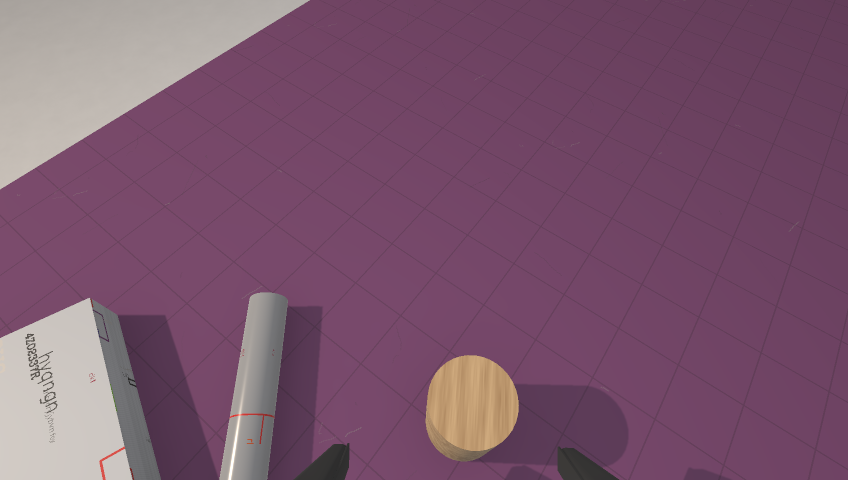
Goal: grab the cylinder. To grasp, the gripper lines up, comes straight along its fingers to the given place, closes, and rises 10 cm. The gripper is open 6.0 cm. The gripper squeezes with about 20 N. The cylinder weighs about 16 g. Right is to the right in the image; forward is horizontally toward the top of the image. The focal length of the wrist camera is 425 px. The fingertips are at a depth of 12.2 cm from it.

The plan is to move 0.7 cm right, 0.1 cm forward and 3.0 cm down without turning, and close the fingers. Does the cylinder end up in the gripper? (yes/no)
no
